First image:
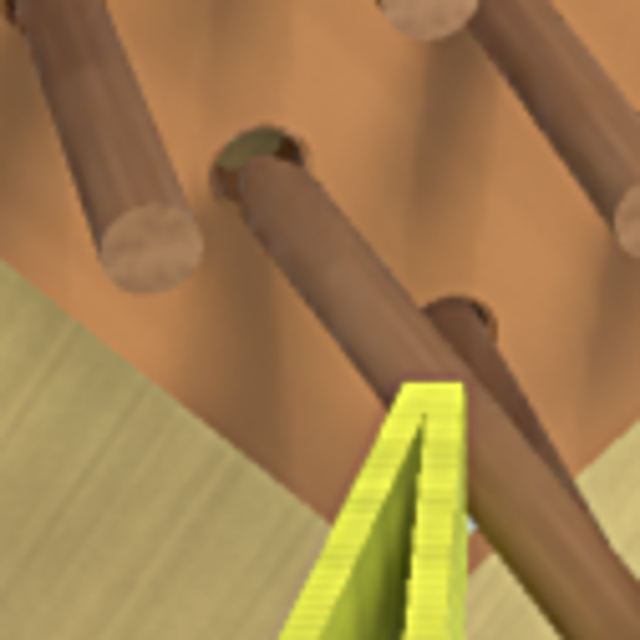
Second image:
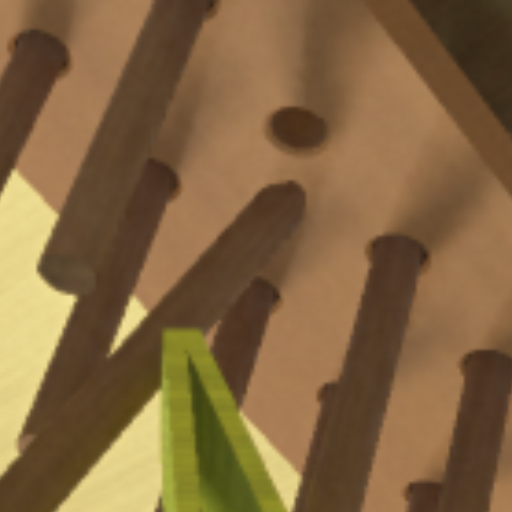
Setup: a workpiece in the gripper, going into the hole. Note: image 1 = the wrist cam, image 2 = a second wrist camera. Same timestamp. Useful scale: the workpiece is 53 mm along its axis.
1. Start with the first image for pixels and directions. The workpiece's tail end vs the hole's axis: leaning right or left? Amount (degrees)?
9° right
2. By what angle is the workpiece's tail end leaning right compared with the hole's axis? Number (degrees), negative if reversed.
9
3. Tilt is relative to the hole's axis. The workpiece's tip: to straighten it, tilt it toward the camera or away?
Away, by 16°.
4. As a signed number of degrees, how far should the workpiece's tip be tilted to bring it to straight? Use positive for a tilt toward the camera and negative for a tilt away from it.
-16°
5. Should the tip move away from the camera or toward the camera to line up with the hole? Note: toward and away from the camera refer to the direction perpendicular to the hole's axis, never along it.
away
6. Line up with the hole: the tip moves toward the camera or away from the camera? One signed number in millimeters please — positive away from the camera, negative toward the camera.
3
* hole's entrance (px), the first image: [261, 172]
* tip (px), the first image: [257, 171]
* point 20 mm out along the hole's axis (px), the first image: [346, 348]
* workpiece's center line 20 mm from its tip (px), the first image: [438, 402]
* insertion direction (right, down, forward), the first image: [-0.32, -0.40, 0.86]
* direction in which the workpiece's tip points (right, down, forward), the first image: [-0.52, -0.54, 0.66]
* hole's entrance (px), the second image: [296, 132]
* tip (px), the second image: [293, 192]
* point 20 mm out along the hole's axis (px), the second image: [237, 311]
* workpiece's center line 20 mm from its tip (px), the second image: [179, 321]
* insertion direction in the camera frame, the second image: [0.30, -0.69, 0.66]
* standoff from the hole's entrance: 5 mm
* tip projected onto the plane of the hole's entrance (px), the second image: [306, 154]
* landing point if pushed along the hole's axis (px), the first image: [240, 135]
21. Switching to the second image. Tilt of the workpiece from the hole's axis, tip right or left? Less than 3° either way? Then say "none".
right
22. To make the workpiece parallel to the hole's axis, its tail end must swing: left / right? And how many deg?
15° right
